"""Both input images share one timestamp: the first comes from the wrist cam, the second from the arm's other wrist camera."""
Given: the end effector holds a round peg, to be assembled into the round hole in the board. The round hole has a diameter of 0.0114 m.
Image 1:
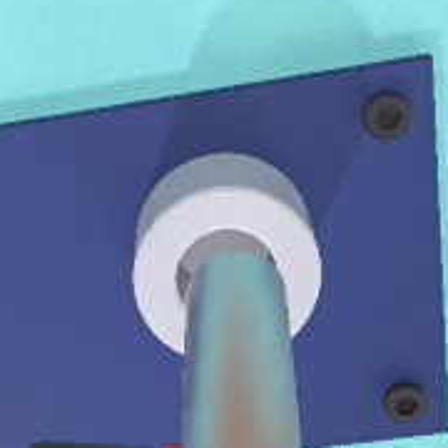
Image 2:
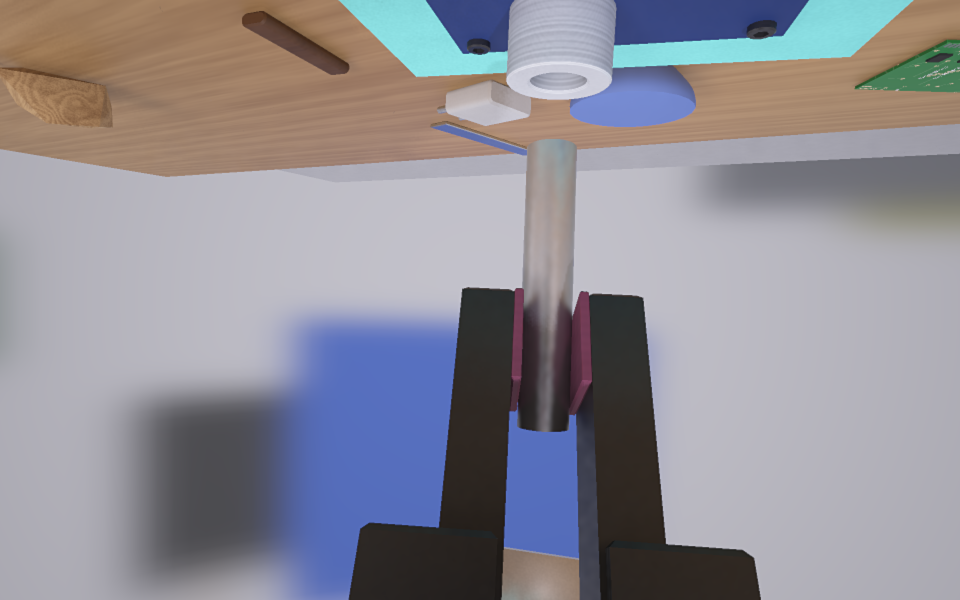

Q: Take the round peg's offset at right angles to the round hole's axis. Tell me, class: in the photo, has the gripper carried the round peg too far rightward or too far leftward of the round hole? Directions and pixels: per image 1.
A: It has carried it too far rightward.

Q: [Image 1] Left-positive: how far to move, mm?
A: 1 mm

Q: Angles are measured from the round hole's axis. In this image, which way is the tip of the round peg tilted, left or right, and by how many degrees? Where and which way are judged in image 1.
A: Right, 2 degrees

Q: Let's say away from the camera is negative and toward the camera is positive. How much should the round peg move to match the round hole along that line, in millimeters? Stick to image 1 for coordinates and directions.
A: -3 mm

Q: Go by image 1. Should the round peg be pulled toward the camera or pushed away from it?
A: pushed

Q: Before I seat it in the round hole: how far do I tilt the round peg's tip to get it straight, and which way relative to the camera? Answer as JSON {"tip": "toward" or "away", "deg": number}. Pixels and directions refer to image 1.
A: {"tip": "away", "deg": 8}

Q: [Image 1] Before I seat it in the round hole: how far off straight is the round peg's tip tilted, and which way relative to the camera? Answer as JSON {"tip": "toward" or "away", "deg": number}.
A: {"tip": "toward", "deg": 8}

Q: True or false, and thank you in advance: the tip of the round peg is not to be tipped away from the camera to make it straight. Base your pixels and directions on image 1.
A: False
